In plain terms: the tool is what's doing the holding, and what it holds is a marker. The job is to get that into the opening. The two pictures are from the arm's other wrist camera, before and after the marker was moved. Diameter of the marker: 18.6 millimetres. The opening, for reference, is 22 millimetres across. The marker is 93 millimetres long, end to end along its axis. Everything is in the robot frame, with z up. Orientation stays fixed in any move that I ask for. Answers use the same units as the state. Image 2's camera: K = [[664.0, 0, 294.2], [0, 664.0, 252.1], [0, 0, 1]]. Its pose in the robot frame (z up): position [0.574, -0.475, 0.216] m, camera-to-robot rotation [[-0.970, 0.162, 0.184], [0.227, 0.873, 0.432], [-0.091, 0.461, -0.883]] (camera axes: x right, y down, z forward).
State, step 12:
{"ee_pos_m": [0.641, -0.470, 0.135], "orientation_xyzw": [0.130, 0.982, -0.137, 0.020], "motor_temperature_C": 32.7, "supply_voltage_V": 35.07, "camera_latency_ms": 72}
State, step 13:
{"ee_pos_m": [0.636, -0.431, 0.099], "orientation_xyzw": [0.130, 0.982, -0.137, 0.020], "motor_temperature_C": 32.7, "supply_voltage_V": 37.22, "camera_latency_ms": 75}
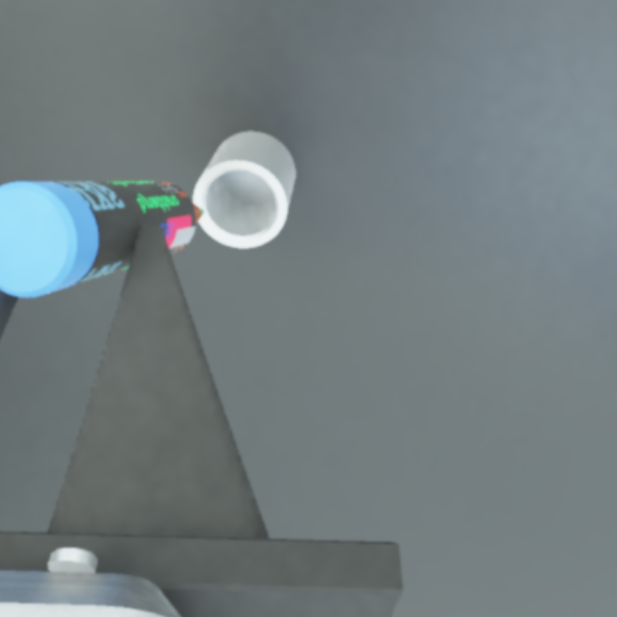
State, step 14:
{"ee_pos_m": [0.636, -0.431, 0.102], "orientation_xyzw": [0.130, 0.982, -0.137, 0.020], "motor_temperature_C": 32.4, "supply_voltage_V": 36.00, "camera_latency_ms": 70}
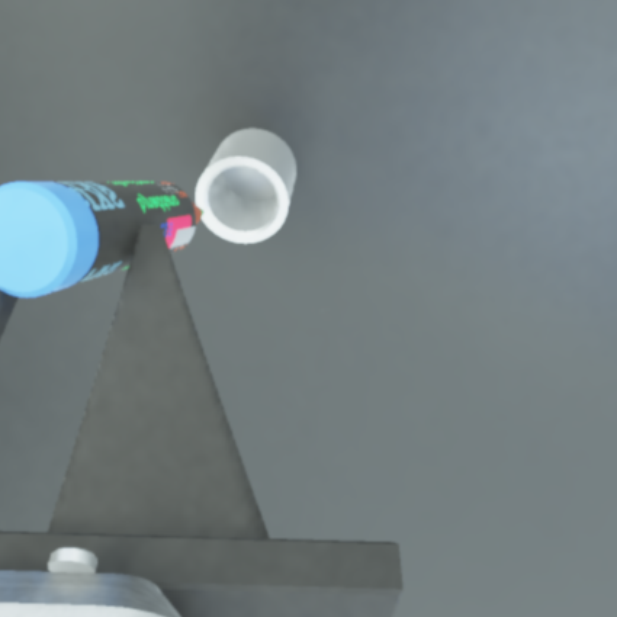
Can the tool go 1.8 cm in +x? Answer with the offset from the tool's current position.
[0.018, 0.000, 0.000]

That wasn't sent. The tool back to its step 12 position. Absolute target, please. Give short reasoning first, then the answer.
Now at [0.636, -0.431, 0.102]
Move by [0.005, -0.039, 0.033]
x: 0.636 + 0.005 = 0.641
y: -0.431 - 0.039 = -0.470
z: 0.102 + 0.033 = 0.135
=> [0.641, -0.470, 0.135]

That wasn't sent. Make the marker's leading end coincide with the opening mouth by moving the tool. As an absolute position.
[0.626, -0.428, 0.092]
